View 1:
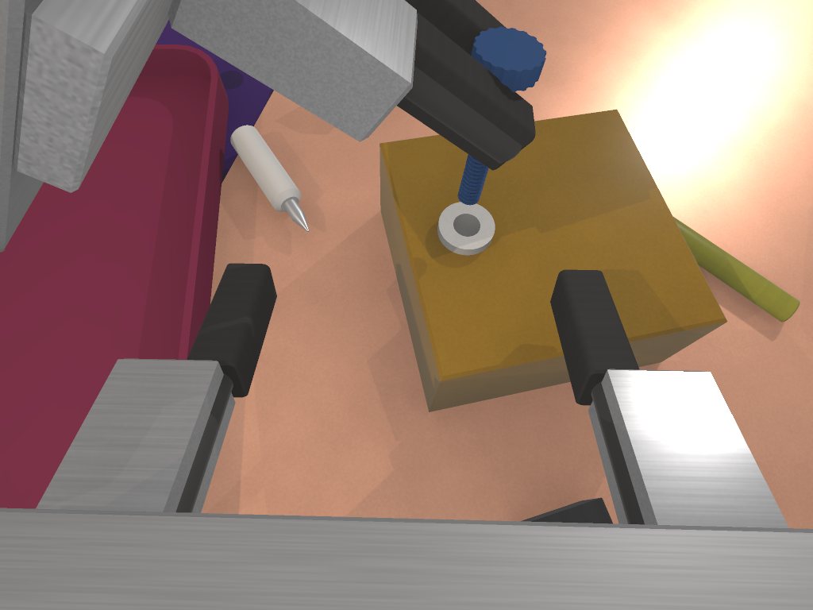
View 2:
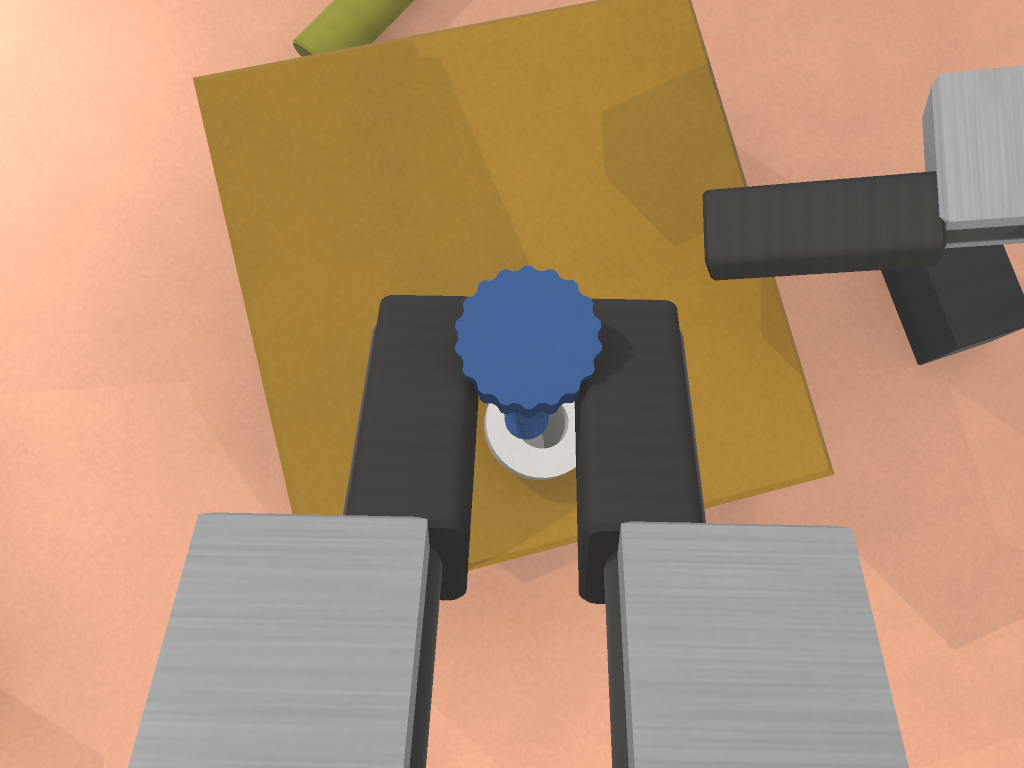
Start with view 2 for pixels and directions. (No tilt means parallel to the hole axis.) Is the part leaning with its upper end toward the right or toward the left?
Its upper end is leaning toward the left.
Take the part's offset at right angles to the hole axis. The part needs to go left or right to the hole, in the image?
Right
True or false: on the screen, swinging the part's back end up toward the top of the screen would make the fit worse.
True
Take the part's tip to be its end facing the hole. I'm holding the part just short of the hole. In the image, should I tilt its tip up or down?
Up
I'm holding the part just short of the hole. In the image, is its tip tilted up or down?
Down
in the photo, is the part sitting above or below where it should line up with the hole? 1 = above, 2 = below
2
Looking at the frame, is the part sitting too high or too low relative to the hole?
Too low
